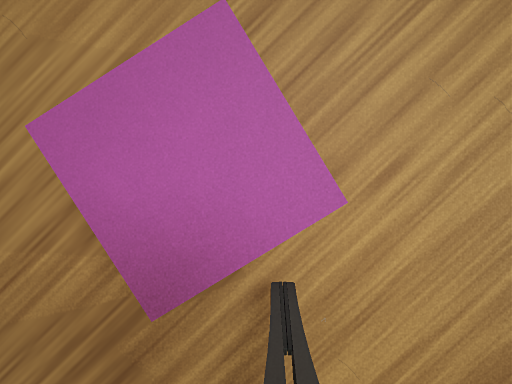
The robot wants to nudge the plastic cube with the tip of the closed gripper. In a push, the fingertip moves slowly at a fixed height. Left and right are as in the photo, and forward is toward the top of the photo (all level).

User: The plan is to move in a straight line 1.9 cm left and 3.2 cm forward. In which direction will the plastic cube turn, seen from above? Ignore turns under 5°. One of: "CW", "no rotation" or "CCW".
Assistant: no rotation

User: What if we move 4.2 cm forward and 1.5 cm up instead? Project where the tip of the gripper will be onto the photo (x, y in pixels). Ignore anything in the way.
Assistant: [286, 182]
